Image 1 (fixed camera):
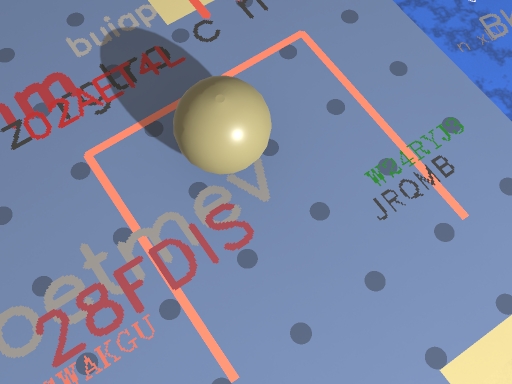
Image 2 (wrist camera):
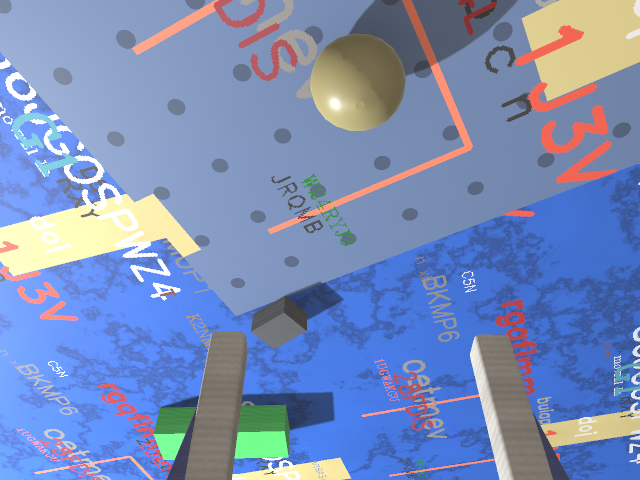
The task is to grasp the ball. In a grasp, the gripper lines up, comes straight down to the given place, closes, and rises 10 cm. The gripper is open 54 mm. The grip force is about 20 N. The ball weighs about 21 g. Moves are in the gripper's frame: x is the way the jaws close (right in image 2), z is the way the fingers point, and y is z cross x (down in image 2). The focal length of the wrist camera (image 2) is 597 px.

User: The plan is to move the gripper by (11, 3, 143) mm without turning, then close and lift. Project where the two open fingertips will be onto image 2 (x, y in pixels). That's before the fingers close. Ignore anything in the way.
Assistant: (305, 91) and (431, 93)

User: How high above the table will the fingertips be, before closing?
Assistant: 25 mm

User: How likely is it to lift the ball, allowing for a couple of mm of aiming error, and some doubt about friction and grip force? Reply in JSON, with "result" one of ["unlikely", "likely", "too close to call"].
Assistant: {"result": "too close to call"}
